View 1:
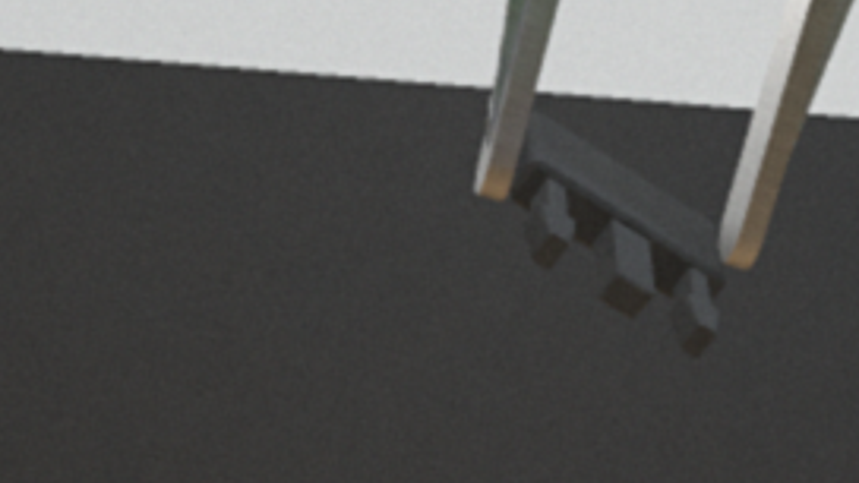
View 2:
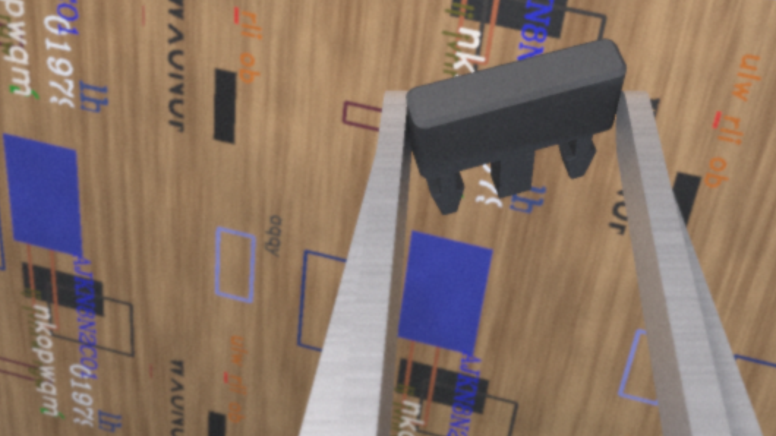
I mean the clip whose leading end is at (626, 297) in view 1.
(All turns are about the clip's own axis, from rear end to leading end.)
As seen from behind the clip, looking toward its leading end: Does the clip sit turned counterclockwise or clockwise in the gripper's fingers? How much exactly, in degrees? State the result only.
Counterclockwise, 17.5°
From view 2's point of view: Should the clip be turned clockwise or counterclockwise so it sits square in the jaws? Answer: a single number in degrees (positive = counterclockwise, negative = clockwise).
-17.5
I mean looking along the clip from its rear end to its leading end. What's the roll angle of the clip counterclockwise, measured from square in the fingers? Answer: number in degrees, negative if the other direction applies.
17.5
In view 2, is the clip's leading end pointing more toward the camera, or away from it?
Away
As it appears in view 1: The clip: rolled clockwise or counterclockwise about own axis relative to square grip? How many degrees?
Clockwise, 17.5°
